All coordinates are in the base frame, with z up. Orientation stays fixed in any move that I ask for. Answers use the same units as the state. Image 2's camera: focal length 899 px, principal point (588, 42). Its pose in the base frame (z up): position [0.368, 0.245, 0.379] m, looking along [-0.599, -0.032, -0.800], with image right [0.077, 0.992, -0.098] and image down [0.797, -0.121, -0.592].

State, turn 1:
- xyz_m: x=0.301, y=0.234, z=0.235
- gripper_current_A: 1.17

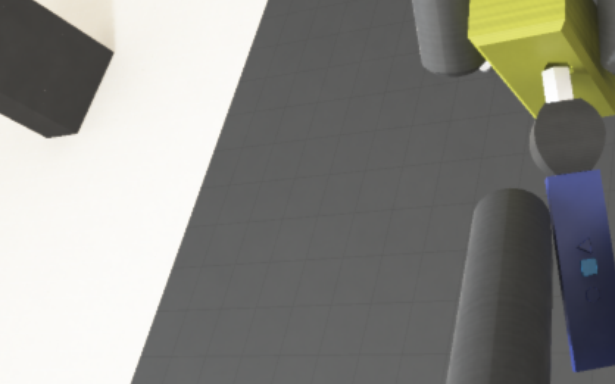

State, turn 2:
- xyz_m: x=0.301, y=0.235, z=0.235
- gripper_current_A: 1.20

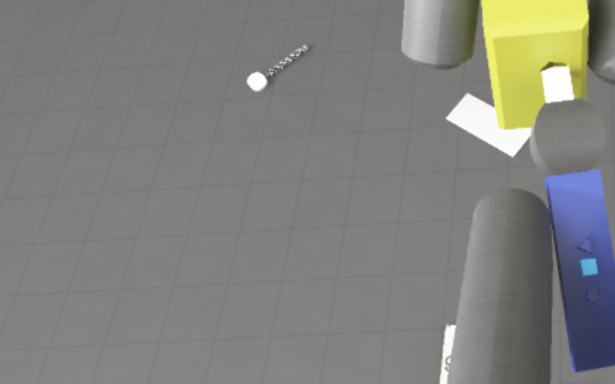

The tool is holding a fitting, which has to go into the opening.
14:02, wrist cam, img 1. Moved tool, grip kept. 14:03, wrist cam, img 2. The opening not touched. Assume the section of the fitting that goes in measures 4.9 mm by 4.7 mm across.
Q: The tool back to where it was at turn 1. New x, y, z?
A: x=0.301, y=0.234, z=0.235
